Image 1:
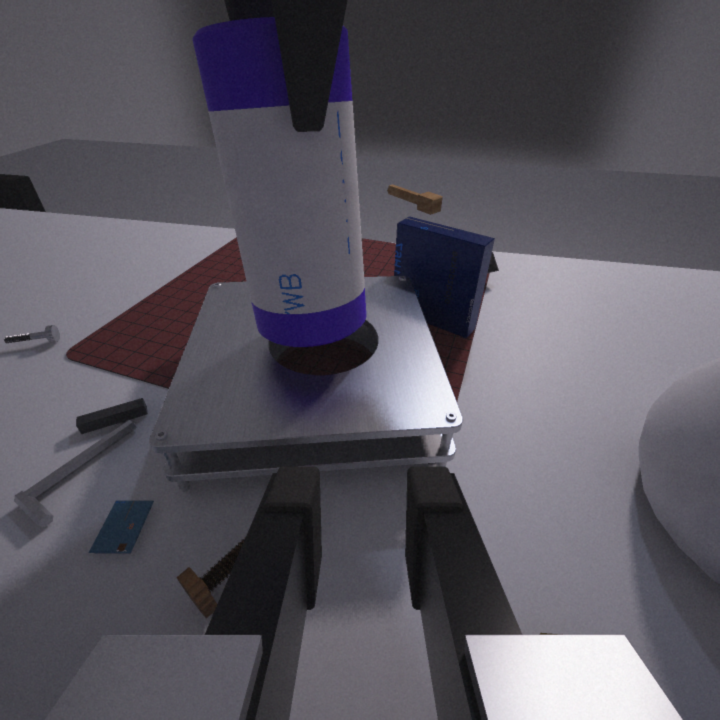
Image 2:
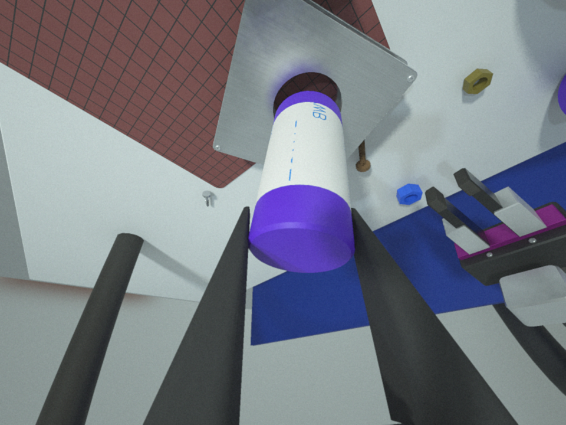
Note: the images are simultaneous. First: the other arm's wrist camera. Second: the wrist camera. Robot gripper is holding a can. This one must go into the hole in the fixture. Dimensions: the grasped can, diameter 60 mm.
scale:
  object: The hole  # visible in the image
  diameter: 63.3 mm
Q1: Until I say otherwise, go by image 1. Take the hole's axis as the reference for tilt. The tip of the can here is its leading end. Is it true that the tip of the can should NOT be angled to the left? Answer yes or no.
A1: no

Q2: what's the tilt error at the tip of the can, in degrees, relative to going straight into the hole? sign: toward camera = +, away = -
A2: +7.5°

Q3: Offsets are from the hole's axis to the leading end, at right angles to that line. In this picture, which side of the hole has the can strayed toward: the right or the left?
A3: It has strayed toward the left.

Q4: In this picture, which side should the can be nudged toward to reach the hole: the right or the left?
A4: It should be nudged toward the right.
